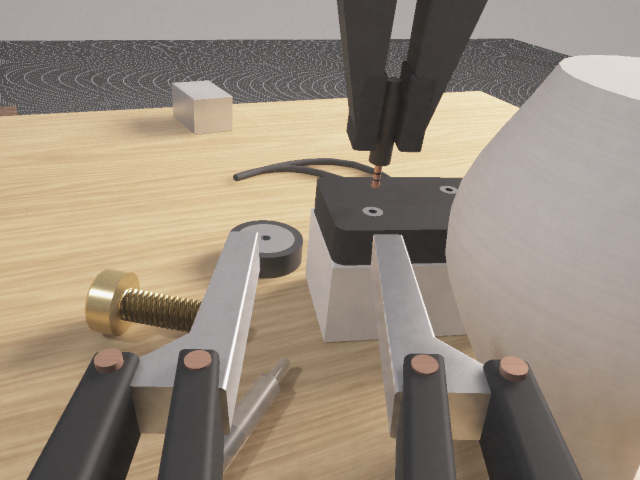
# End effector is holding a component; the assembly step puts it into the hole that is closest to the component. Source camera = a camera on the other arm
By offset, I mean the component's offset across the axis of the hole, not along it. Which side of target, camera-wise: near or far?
Far.

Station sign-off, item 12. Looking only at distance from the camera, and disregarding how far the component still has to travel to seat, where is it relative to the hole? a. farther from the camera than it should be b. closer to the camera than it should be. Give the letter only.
a

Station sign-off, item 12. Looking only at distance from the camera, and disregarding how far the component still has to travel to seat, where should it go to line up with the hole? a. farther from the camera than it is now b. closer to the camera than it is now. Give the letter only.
b

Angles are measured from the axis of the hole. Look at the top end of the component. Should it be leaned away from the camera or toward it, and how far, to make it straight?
Away from the camera, 6 degrees

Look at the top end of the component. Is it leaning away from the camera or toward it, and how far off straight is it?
Toward the camera, 6 degrees

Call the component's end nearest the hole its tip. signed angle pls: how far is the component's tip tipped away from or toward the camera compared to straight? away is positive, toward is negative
+6°
